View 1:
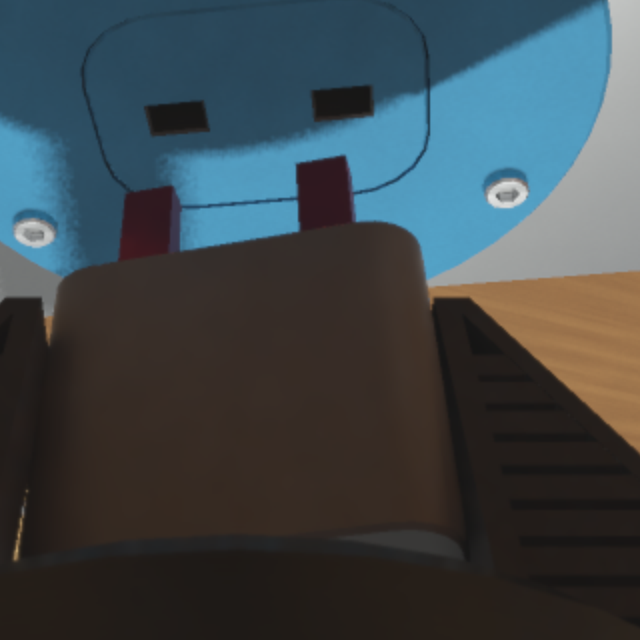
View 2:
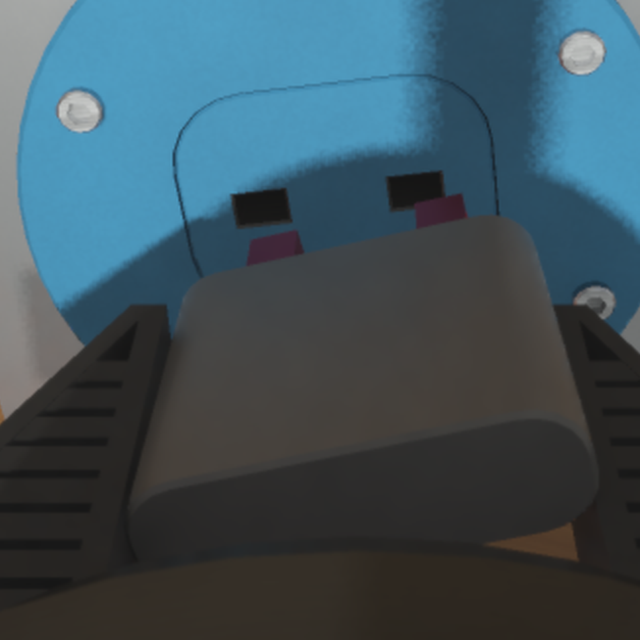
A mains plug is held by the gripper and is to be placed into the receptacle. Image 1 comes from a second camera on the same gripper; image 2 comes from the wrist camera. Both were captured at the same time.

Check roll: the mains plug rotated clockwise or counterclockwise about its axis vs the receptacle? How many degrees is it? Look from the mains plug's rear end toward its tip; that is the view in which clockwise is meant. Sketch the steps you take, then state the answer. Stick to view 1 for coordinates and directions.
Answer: Across its tip, its midline runs from (130, 200) to (348, 162)
Matched to the receptacle, that would run from (126, 191) to (350, 172)
So it's rolled about 7° counterclockwise
So: 7° counterclockwise
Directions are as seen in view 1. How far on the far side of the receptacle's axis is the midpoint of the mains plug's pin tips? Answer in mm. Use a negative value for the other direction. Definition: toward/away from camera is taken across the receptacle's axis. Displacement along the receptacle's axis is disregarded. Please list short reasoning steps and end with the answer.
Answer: View 1: tip at (237, 181), receptacle at (259, 111)
View 2: tip at (359, 227), receptacle at (338, 200)
Let g be the gap along the axis, d the offset away from view 1's camera, and s the offset to the right in view 1
s ≈ -2.9 mm
In view 1 it looks 8.8 mm out along the axis: 0.68 g + 0.73 d + 0.01 s = 8.8
In view 2 it looks 3.5 mm out along the axis: 0.47 g - 0.88 d + 0.05 s = 3.5
Solving: g = 11.1 mm, d = 1.8 mm
So: 1.8
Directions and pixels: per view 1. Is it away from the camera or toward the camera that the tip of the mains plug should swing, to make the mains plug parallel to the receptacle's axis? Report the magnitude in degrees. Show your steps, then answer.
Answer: Tip at (237, 181)
30 mm back along its center line: (237, 389)
If it were straight, that would be at (237, 389)
The difference has a component of 0.0 px toward the camera
At about 5.32 px/mm, that's 0.0 / 5.32 = 0.0 mm
Its rear end leans asin(0.0 / 30) = 0° that way
So: 0°
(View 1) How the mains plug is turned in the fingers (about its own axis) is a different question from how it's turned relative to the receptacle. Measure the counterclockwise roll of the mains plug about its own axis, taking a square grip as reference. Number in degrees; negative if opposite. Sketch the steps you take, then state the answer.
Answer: Across its tip, its midline runs from (130, 200) to (348, 162)
Square in the fingers, that would run from (125, 181) to (350, 181)
So it's rolled about 14° counterclockwise
So: 14
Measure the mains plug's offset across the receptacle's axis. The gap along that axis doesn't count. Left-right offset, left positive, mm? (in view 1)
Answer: 2.9 mm
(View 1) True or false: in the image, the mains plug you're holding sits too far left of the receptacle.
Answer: True
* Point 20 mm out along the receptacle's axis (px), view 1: (261, 226)
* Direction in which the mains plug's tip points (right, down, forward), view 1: [0.00, -0.67, 0.74]
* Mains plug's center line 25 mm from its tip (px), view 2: (359, 340)
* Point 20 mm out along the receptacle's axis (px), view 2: (335, 276)
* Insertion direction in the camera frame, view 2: [0.00, -0.39, 0.92]
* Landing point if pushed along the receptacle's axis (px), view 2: (359, 188)
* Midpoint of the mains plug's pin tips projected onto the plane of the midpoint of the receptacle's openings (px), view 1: (237, 121)
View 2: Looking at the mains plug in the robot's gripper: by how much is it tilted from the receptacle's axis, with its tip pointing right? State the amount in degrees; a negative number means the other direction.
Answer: 0
